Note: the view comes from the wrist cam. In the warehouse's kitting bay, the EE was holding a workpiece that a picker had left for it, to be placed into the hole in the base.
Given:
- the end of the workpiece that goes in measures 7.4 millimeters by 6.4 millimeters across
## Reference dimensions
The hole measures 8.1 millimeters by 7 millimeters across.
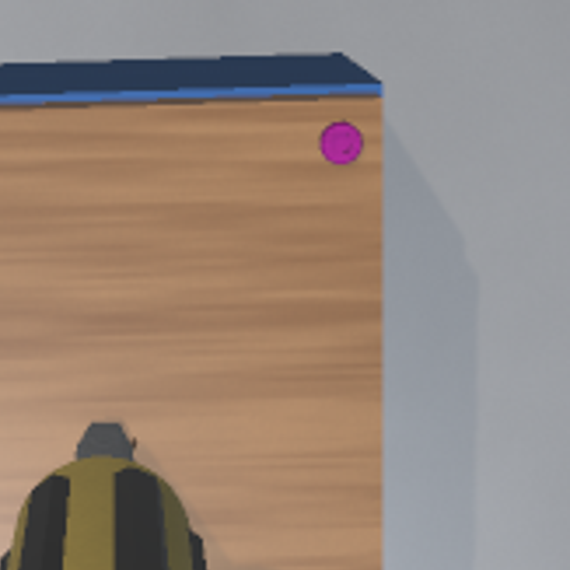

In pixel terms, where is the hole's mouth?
x=107, y=443

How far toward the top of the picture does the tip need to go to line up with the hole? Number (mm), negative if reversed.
-2

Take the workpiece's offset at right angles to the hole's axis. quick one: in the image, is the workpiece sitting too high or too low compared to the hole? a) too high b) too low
a

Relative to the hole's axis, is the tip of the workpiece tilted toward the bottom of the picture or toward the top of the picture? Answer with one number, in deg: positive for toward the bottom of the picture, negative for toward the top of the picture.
2

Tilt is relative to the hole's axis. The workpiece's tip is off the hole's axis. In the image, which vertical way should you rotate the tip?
Up

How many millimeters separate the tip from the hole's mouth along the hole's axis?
Can't tell exactly when looking along the axis: probably 0 to 25 mm. A look from the side would settle it.

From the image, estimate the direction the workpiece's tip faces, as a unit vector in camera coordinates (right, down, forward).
[0.03, -0.21, 0.98]

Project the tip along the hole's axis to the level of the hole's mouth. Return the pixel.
x=106, y=427

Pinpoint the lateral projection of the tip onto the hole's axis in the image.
x=106, y=463

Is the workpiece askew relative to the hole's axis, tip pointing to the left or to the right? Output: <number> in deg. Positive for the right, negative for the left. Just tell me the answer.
-1

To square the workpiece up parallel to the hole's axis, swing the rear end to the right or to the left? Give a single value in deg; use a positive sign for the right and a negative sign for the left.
-1

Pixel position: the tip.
x=104, y=446
